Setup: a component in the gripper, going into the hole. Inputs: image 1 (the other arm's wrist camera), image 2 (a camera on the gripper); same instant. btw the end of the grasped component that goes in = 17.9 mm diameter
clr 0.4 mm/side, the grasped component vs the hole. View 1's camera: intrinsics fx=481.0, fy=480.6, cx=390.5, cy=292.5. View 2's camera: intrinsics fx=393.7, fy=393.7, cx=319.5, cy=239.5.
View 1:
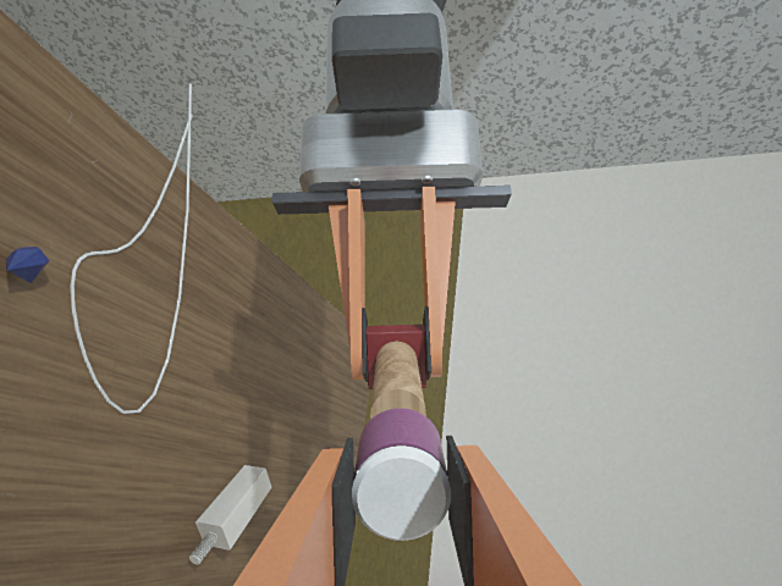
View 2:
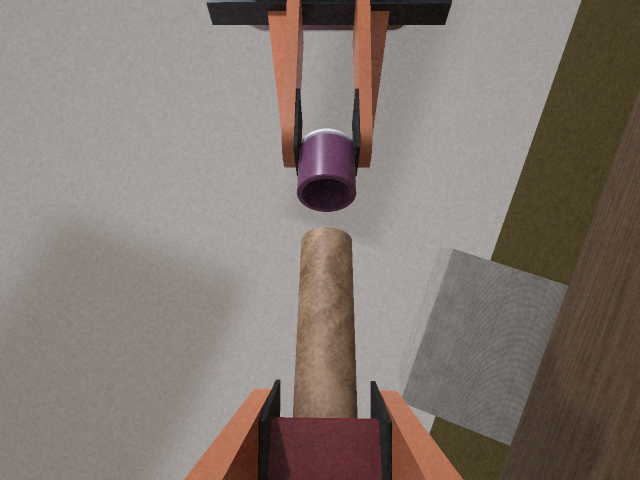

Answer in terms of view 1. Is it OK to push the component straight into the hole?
Yes. It's lined up and straight, so guide it straight in.
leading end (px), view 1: (398, 416)
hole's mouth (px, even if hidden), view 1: (399, 446)
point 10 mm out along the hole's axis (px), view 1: (399, 430)
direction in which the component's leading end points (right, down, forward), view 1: [0.00, 0.16, -0.99]
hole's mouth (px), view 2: (326, 194)
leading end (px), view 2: (326, 241)
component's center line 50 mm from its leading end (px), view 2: (325, 389)
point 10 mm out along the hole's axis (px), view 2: (326, 216)
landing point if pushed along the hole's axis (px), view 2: (327, 195)
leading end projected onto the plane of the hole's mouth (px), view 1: (399, 446)
